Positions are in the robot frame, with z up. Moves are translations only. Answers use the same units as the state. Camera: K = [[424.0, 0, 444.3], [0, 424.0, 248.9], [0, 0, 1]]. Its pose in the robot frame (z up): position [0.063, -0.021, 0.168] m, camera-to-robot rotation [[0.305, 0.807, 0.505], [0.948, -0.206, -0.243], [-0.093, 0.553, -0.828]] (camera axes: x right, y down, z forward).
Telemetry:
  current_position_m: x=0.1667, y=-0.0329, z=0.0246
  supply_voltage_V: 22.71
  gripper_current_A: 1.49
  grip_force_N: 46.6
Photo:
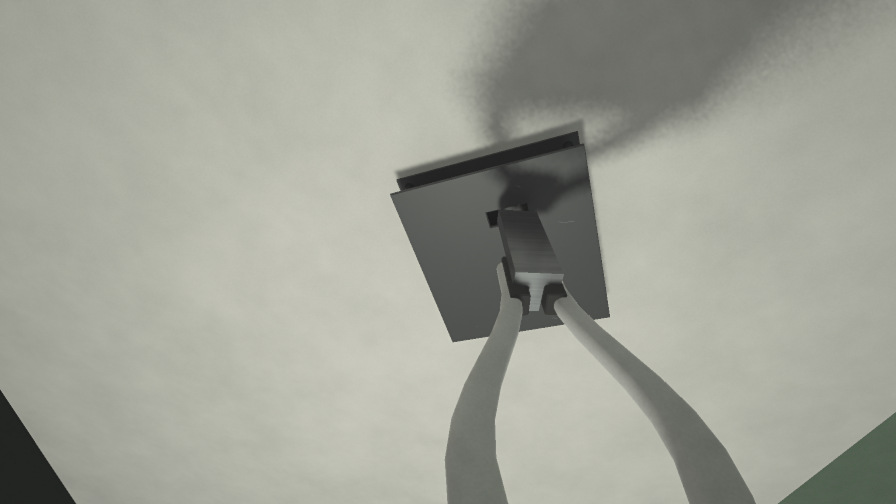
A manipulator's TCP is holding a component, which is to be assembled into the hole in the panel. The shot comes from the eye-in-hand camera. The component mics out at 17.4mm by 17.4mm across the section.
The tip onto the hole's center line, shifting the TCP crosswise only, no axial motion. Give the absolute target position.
x=0.1701, y=-0.0352, z=0.0246
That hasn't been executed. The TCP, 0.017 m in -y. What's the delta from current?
x=0.0000, y=-0.0170, z=0.0000
